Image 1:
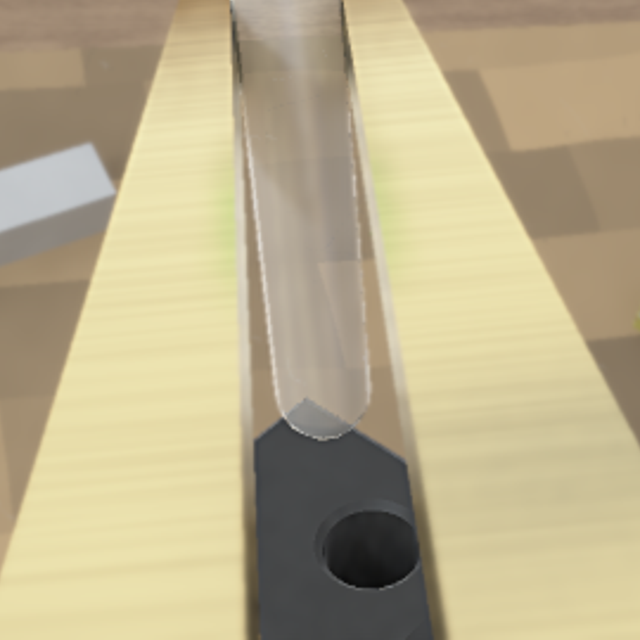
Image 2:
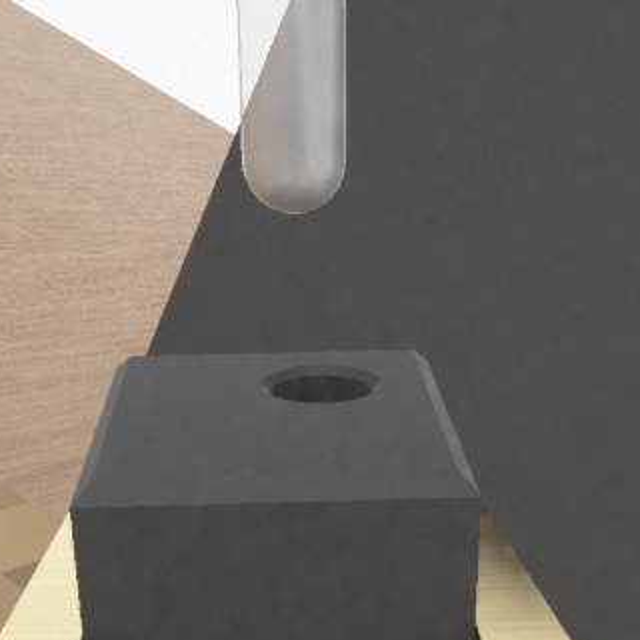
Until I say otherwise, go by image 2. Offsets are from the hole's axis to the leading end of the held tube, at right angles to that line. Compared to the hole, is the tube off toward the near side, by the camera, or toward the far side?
Toward the near side, 2.6 mm.
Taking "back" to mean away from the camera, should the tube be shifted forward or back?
back
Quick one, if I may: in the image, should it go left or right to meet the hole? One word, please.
right
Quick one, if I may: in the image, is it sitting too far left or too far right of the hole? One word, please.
left
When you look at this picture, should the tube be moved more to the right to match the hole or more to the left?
right
